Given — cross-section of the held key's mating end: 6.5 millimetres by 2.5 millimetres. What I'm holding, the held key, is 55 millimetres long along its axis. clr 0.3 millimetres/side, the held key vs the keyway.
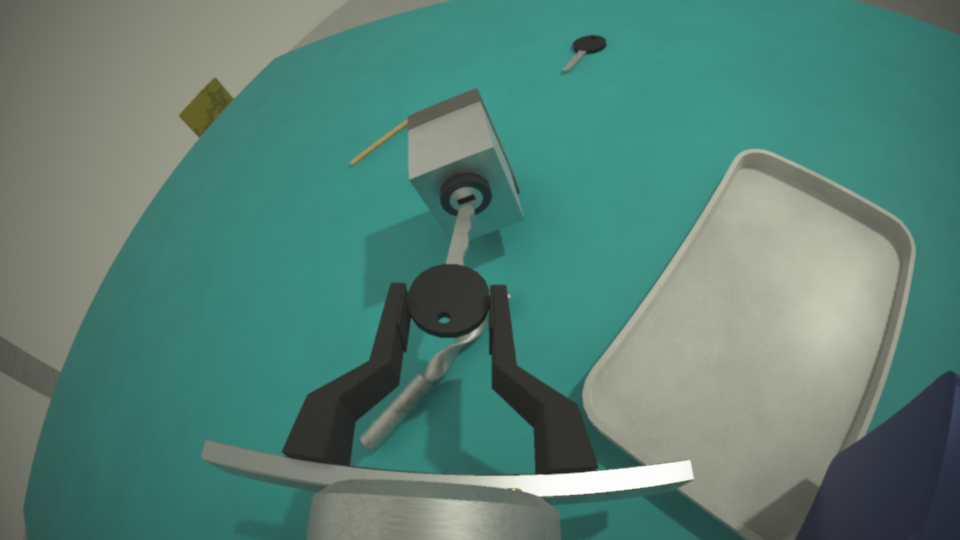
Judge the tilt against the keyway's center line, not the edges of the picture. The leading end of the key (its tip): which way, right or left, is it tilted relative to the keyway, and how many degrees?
Right, 15°
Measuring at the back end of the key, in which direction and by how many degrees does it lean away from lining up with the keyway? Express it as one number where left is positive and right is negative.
+15°
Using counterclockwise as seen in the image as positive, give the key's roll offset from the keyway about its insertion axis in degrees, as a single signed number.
-21
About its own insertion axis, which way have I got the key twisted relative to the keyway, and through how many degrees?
Clockwise, through 21 degrees.
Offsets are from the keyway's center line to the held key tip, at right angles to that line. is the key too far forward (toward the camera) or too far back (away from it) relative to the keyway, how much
too far back, 2.5 mm
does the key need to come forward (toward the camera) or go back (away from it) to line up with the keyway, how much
forward, 2.5 mm
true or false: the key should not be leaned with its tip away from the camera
true
